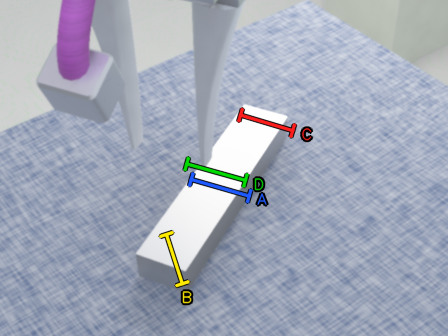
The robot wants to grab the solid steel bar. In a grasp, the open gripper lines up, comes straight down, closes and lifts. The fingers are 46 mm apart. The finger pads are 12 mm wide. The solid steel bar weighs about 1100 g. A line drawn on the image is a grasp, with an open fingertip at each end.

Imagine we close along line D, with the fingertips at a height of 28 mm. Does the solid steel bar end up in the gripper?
No
